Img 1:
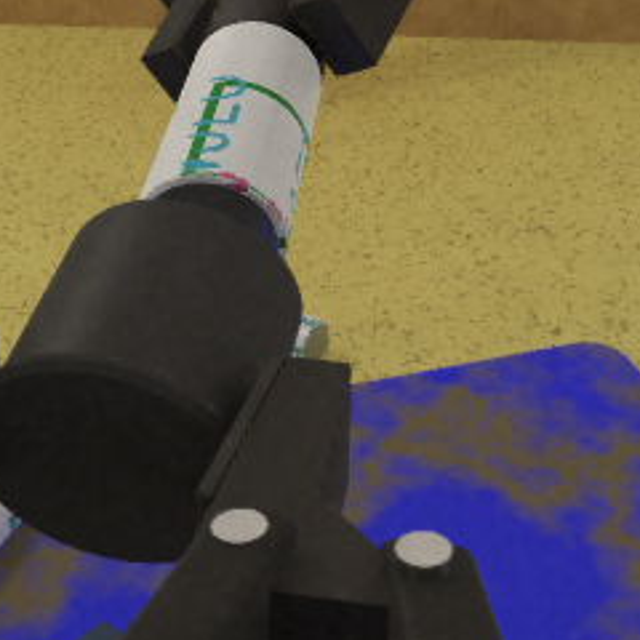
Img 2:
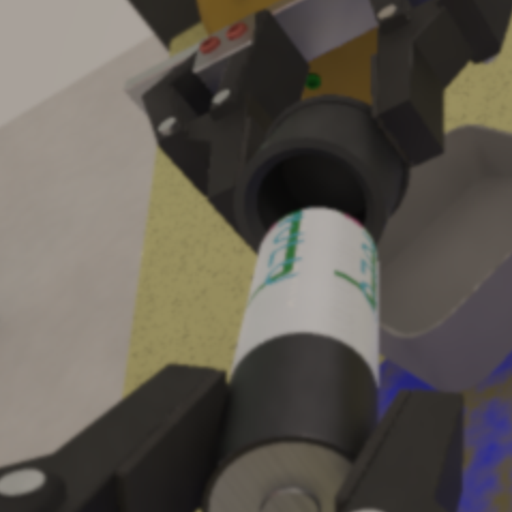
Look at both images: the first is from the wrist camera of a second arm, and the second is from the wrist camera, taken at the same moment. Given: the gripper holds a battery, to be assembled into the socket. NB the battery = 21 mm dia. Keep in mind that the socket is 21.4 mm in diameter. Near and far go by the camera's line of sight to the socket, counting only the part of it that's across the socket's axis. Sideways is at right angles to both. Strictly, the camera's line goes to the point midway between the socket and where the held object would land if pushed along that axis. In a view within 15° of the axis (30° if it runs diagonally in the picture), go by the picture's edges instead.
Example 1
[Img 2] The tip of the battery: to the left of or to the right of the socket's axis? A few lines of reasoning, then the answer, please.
Tip at (318, 261), socket at (309, 210)
Gap along the axis ≈ 15.4 mm
Pushed straight in, it lands at (335, 229)
Its miss has a component of 31.8 px to the right
Scale that way ≈ 5.24 px/mm
Offset = 31.8 / 5.24 = 6.1 mm
Answer: Right

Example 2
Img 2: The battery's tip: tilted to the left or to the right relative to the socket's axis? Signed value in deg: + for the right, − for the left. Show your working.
Tip at (318, 261)
50 mm back along its center line: (301, 416)
If it were straight, that would be at (244, 406)
The difference has a component of 54.6 px to the right
At about 7.34 px/mm, that's 54.6 / 7.34 = 7.4 mm
Its back end leans asin(7.4 / 50) = 9° that way, so its tip points to the left
Answer: -9

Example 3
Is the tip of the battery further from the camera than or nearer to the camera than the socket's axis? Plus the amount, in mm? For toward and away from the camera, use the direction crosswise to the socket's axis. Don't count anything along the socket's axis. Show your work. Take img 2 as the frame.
Img 2: tip at (318, 261), socket at (309, 210)
Img 1: tip at (207, 242), socket at (184, 292)
Let g be the gap along the axis, d the offset away from img 2's camera, and s the offset to the right in img 2
s ≈ 6.1 mm
In img 2 it looks 7.2 mm out along the axis: 0.41 g + 0.91 d - 0.03 s = 7.2
In img 1 it looks 7.3 mm out along the axis: 0.74 g - 0.11 d - 0.66 s = 7.3
Solving: g = 15.5 mm, d = 1.1 mm
Answer: Further, 1.1 mm

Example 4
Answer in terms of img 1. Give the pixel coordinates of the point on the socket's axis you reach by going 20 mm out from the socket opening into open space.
(229, 188)

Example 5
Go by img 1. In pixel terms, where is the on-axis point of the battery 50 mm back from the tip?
(261, 64)

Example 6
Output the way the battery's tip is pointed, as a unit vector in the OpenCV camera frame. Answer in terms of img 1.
[-0.03, 0.51, -0.86]

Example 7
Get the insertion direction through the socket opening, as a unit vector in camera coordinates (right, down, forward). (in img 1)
[-0.15, 0.59, -0.79]

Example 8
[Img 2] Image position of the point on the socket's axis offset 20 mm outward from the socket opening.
(285, 250)

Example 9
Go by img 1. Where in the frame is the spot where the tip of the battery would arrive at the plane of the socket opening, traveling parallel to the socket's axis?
(172, 324)

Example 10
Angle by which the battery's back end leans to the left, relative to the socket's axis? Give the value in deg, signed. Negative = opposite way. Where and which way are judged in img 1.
4
